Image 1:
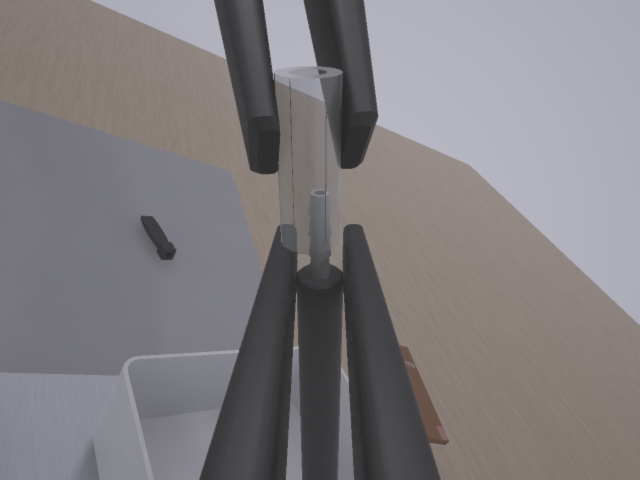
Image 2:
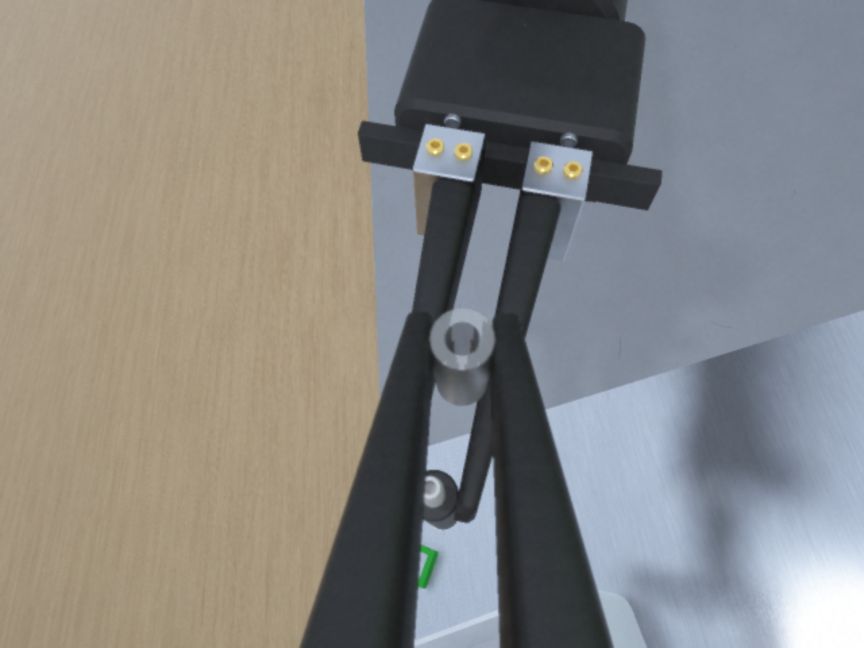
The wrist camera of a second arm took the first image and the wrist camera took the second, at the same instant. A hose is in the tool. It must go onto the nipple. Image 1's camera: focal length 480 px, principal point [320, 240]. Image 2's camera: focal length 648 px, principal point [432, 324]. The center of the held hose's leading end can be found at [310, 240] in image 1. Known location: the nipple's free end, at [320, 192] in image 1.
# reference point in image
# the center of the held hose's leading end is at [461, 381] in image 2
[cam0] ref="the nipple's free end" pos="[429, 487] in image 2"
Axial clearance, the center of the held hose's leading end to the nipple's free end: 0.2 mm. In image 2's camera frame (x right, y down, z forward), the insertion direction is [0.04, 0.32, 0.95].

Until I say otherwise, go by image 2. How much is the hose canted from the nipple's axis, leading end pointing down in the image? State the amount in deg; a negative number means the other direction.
0
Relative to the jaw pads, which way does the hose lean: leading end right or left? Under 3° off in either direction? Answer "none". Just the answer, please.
none
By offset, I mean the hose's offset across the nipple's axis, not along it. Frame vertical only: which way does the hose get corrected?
Toward the bottom
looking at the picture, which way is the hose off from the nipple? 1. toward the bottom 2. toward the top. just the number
2
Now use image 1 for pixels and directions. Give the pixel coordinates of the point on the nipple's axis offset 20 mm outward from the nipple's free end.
[320, 110]
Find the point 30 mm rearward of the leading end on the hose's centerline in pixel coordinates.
[308, 86]
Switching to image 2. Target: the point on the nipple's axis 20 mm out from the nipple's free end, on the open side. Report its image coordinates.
[424, 479]
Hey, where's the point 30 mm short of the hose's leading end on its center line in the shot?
[462, 342]
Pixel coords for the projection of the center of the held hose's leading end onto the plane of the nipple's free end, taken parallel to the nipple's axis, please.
[461, 381]
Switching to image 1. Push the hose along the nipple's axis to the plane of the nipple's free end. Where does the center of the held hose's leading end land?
[310, 241]
